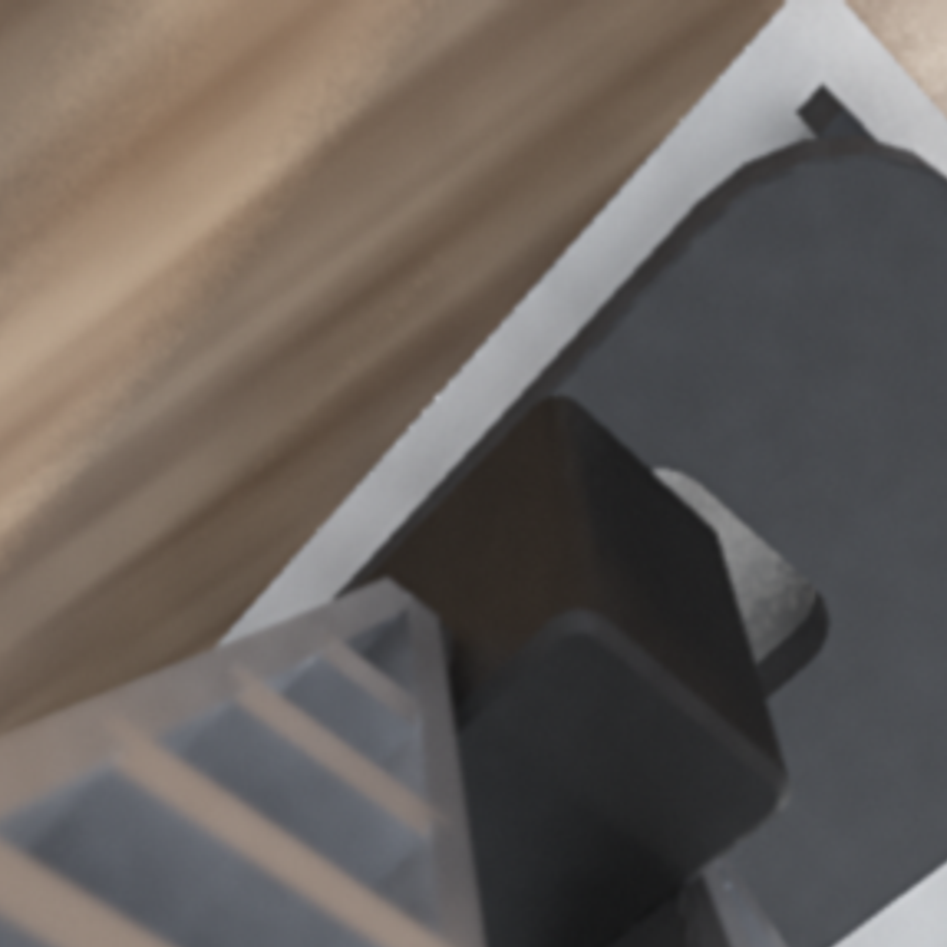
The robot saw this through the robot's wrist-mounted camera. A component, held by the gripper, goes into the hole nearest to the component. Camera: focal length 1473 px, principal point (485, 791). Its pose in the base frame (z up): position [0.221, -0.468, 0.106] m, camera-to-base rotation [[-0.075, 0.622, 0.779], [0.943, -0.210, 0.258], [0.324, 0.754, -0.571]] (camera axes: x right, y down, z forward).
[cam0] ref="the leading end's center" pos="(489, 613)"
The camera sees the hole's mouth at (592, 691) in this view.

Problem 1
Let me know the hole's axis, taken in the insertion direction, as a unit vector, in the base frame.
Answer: [0.28, 0.34, -0.90]
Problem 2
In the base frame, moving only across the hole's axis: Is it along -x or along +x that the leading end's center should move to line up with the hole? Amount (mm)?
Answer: 12.8 mm +x
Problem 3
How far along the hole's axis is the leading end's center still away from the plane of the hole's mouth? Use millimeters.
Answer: 11.6 mm
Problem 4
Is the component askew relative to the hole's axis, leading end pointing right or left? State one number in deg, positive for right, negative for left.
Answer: 0
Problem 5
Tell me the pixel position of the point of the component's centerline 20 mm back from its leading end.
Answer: (488, 754)
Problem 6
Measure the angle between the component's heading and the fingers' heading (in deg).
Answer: 0
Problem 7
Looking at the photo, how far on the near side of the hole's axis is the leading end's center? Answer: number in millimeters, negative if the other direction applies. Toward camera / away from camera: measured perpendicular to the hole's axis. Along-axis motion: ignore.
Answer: 14.8
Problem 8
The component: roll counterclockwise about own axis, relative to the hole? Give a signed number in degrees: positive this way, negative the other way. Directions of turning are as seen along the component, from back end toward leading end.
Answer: -1
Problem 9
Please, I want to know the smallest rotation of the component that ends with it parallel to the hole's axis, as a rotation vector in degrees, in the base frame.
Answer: [0, 0, 0]
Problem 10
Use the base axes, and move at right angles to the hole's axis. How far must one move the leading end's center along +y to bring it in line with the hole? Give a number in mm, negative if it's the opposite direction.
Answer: 8.4
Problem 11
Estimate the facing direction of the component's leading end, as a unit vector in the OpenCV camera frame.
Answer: [0.01, -0.57, 0.82]
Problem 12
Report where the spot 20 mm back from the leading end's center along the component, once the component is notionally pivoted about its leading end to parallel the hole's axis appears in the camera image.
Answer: (488, 754)
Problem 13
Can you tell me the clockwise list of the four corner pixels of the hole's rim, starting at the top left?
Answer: (653, 443), (855, 623), (541, 893), (344, 755)
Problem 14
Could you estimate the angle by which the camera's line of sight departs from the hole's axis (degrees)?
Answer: 31
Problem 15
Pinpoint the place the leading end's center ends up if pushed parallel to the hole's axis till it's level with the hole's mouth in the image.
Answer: (489, 548)
